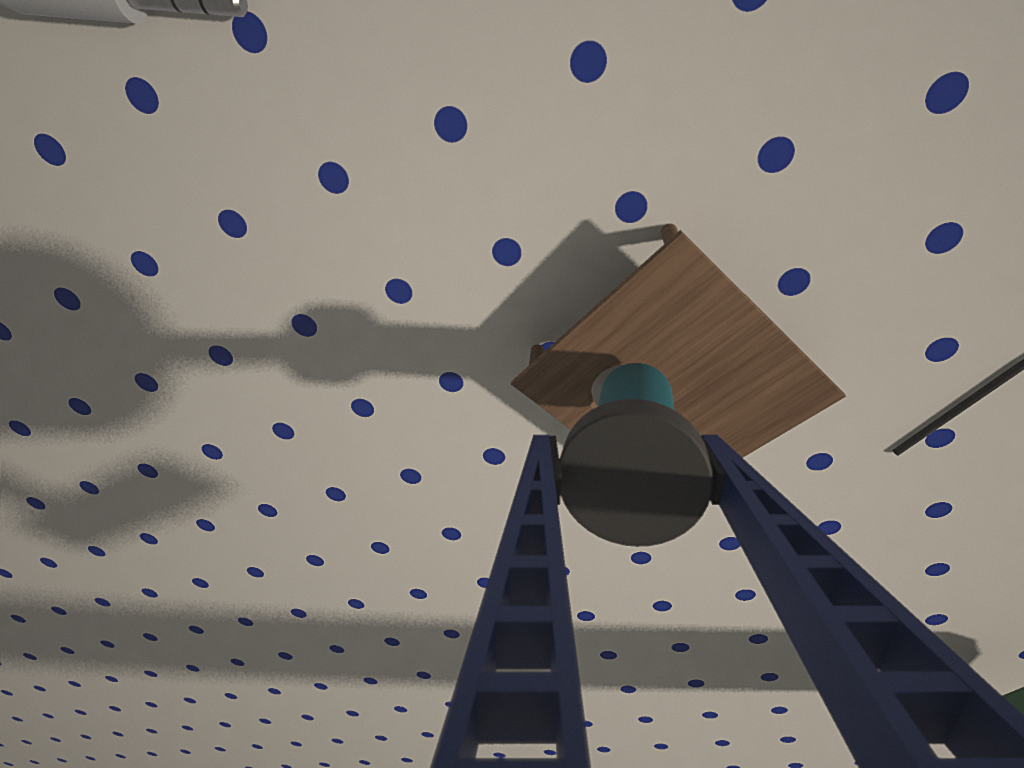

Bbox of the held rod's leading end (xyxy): [605, 365, 667, 422]
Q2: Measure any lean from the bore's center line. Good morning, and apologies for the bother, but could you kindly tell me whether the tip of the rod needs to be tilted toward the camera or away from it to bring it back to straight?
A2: Toward
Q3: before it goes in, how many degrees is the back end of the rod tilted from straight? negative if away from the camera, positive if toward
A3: +17°
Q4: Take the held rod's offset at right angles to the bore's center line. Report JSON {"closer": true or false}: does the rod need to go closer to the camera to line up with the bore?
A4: {"closer": false}
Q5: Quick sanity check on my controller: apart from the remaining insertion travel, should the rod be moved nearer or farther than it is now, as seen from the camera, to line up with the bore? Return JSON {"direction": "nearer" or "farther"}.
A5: {"direction": "farther"}
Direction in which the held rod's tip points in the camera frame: [0.22, -0.33, 0.92]
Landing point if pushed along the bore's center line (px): [633, 376]
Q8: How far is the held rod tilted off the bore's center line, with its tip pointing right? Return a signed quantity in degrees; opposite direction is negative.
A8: 4
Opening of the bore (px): [624, 393]
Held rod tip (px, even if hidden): [636, 394]
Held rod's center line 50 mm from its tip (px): [632, 472]
